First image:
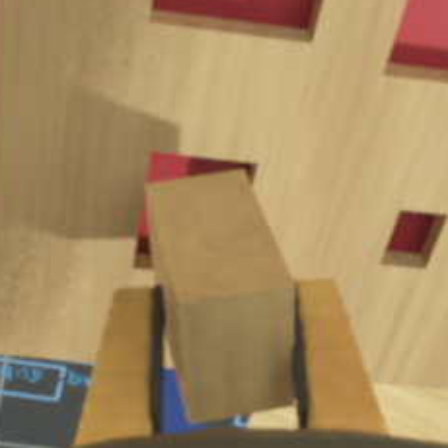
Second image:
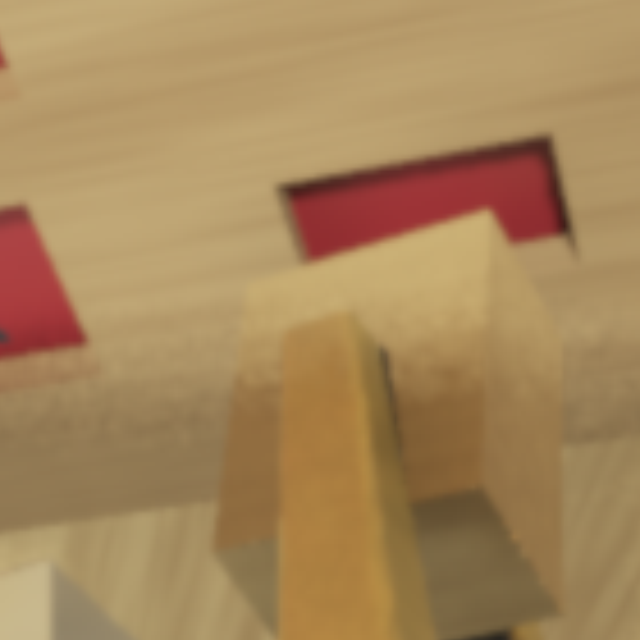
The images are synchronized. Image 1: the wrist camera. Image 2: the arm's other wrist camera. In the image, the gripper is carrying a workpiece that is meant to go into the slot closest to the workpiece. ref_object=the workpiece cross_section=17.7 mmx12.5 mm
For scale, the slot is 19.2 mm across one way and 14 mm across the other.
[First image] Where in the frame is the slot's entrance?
(192, 217)
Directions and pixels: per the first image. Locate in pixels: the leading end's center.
(198, 236)
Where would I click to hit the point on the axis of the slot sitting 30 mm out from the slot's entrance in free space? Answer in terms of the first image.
(209, 375)
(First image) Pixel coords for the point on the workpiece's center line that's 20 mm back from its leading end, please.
(230, 333)
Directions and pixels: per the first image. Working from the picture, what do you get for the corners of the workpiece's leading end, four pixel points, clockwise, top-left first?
(143, 184), (244, 168), (247, 284), (156, 299)
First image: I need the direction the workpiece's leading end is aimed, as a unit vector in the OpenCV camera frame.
[-0.17, -0.63, 0.76]
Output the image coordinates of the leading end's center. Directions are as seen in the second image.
(404, 310)
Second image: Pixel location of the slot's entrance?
(429, 227)
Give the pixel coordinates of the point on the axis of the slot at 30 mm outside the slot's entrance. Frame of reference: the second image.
(463, 579)
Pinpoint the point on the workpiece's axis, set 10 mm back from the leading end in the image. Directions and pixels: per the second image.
(397, 415)
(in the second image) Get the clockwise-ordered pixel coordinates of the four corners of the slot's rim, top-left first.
(272, 185), (551, 133), (581, 268), (317, 314)
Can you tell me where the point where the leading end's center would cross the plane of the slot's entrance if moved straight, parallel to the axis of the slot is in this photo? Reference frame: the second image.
(397, 234)
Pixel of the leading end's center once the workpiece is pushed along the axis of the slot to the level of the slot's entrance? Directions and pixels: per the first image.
(194, 204)
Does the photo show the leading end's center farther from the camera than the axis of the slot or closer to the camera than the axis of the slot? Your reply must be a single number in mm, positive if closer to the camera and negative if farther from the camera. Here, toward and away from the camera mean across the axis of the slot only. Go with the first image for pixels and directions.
2.2
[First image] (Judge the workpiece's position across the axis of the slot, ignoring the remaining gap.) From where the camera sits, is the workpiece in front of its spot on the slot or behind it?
in front
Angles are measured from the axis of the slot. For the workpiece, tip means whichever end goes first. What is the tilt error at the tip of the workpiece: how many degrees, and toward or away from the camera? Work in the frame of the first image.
3° away from the camera
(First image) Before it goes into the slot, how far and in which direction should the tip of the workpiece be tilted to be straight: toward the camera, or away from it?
3° toward the camera
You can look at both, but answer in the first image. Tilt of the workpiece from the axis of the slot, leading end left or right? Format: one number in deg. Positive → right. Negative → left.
-7
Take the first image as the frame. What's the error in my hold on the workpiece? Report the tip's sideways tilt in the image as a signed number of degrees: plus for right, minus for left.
-7°
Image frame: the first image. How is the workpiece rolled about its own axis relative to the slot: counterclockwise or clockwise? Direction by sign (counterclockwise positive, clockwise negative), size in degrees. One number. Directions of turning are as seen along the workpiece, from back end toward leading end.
13
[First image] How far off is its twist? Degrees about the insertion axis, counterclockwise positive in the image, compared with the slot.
+13
